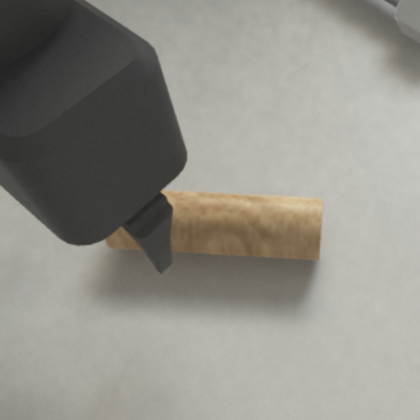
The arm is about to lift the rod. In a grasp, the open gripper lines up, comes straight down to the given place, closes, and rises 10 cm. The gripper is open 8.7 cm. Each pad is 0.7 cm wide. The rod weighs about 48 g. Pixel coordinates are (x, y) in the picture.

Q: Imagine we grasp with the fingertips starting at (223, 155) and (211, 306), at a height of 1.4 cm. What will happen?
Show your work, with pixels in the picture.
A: Way in: clear.
The fingers overlap it by 1.7 cm from their tips.
Width at the pads: 3.1 cm
Once gripped, the pads press on it about 5° from head-on.
Weight: about 48 g
Center of mass: (217, 223), 0.1 cm horizontally from the middle of where it's gripped
The pads can hold that.
Answer: It's held firmly, and lifts cleanly.
